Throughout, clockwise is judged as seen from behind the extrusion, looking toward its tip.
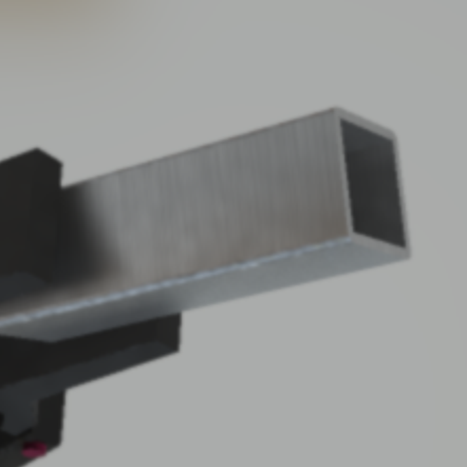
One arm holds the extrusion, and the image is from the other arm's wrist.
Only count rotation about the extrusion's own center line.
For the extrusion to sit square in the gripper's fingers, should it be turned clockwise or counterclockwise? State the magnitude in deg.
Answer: Counterclockwise, 17 degrees
